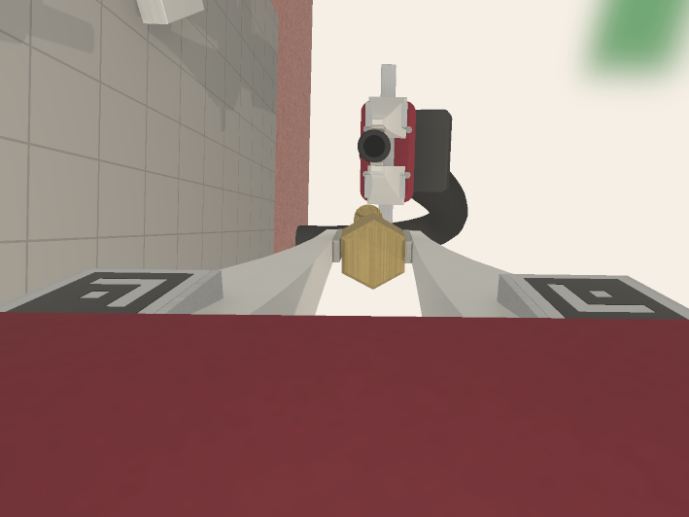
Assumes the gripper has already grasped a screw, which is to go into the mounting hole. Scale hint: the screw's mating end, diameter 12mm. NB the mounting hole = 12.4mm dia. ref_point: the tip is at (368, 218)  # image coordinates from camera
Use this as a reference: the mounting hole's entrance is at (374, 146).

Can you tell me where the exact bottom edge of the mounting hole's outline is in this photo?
(375, 159)
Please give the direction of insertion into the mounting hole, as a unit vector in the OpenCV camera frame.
[-0.06, -0.21, 0.98]
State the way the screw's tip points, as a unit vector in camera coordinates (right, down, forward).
[-0.09, -0.25, 0.96]
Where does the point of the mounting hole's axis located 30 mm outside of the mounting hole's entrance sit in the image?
(376, 146)
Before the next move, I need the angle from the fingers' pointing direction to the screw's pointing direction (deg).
5°
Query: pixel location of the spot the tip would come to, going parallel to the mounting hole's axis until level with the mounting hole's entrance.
(368, 203)
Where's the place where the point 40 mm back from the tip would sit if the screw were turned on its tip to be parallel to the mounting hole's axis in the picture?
(367, 241)
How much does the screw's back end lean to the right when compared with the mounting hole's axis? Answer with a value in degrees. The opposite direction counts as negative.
+2
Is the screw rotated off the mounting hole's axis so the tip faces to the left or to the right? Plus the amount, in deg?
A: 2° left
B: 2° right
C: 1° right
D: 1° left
A
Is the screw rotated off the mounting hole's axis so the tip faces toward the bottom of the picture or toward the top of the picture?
Up
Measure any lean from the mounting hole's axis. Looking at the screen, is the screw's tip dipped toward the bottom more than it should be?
No
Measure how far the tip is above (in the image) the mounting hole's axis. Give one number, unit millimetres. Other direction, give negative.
-28.8
